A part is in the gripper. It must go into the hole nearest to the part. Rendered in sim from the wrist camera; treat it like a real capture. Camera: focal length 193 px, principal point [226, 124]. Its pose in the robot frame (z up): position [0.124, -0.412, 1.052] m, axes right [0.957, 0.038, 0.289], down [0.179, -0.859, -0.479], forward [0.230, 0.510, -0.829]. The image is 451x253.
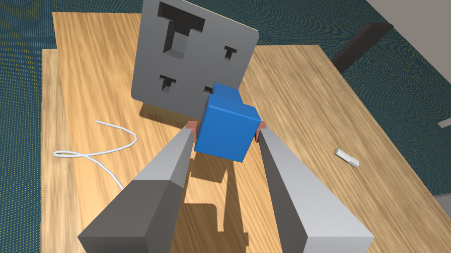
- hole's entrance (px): [212, 100]
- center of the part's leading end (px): [222, 97]
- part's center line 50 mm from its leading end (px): [224, 115]
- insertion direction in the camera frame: [0.00, -0.46, 0.89]
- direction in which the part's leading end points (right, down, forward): [-0.05, -0.45, 0.89]
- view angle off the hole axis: 21 degrees
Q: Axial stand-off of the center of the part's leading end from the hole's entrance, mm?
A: Can't tell exactly from this far: roughly 17 to 43 mm. A closer look would help.
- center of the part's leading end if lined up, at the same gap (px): [211, 108]
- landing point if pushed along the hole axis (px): [223, 90]
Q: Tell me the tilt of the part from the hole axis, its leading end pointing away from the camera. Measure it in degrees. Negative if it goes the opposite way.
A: 1
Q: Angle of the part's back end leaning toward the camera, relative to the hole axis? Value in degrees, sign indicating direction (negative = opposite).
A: 1
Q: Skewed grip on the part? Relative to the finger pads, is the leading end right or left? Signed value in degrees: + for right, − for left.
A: -3
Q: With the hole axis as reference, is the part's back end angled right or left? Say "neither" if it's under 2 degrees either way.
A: right
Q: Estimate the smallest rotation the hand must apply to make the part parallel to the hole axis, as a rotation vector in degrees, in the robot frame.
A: [2, -1, -2]
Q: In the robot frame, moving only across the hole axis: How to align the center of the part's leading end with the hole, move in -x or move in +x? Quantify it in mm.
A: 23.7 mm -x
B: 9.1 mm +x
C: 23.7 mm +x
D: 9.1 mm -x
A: D
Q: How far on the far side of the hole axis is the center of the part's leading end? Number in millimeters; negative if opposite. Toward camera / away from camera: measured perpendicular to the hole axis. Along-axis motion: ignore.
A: -14.7
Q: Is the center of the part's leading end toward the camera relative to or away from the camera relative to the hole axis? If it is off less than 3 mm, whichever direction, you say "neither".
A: toward
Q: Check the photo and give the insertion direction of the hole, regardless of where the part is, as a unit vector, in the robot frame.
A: [0.12, 0.85, -0.52]
